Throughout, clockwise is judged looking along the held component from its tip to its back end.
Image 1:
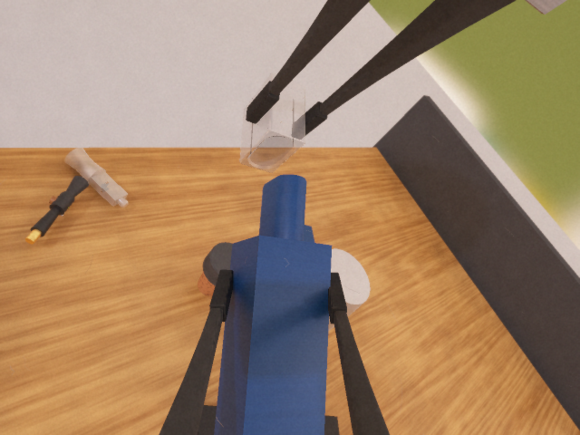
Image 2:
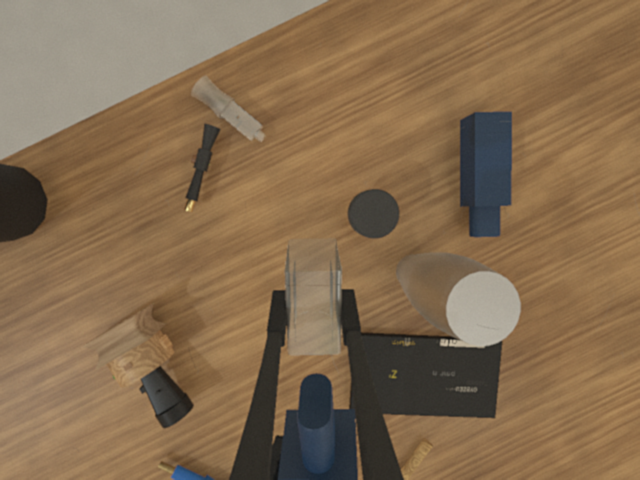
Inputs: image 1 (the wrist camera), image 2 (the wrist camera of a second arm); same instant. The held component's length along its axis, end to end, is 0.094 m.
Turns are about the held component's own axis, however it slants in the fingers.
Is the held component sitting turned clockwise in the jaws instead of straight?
no
